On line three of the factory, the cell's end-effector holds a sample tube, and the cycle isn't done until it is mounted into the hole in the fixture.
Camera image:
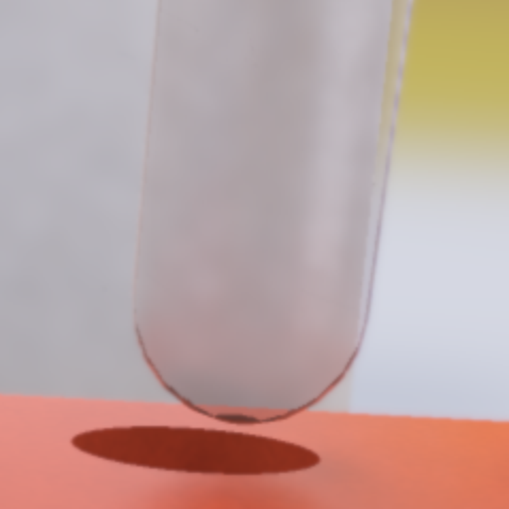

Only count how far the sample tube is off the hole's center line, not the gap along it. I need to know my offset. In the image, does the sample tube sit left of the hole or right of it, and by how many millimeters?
Right of it, 2.8 mm

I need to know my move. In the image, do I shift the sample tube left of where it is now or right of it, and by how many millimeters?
Left of it, 2.8 mm

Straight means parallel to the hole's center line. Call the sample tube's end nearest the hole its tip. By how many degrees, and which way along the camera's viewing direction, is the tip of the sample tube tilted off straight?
3° away from the camera

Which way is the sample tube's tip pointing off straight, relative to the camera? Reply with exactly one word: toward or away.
away
